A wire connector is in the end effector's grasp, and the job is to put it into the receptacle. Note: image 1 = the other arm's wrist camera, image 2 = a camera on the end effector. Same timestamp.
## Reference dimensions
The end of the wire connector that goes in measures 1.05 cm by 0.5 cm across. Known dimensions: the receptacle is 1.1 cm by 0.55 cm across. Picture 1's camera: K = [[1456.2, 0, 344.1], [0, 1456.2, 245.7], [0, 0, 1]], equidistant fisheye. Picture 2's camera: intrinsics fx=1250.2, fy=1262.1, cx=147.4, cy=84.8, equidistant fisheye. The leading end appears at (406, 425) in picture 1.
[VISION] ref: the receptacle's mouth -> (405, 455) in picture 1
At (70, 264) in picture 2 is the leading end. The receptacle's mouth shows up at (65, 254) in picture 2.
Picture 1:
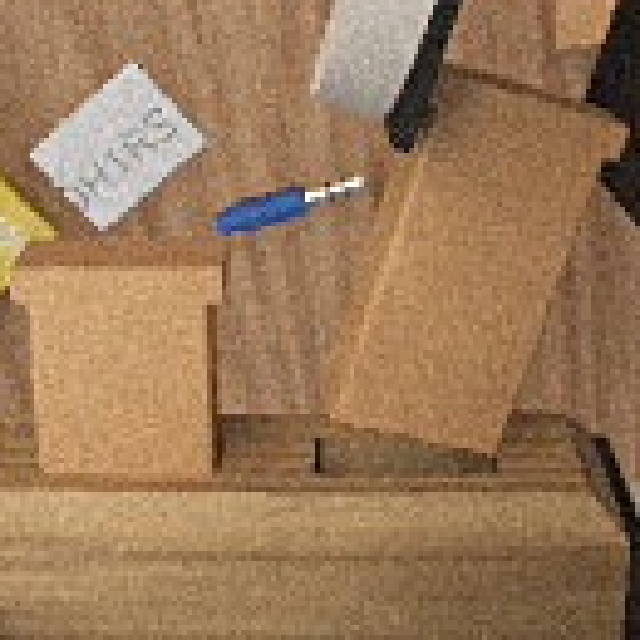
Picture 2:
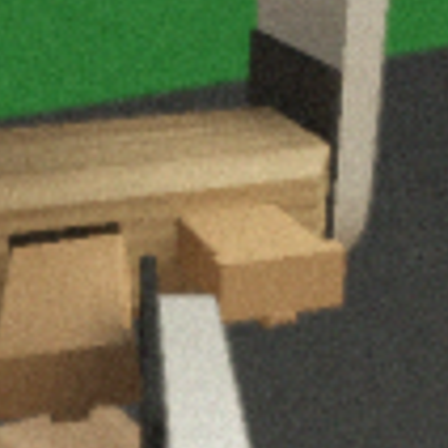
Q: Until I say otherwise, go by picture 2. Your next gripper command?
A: Tilt the wire connector's back end 18° right and 2° toward the top of the picture, pivoting on its leading end. Turn it 9° clockwise, as seen from its back end. Then slide it straight in.

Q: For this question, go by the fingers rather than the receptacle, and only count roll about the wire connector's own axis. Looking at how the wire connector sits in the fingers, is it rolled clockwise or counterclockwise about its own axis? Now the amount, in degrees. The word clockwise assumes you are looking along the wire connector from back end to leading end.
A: counterclockwise, 9°
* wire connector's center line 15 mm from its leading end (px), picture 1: (488, 190)
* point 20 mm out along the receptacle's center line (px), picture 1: (410, 128)
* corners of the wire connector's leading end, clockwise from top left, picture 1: (316, 389), (476, 426), (496, 460), (329, 423)
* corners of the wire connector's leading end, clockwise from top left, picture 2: (9, 247), (122, 231), (131, 280), (19, 296)
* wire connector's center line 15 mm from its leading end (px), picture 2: (65, 343)
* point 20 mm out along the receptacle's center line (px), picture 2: (133, 347)
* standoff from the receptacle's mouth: 1.9 mm
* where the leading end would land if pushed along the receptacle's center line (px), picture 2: (65, 256)
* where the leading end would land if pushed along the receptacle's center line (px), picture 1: (405, 454)
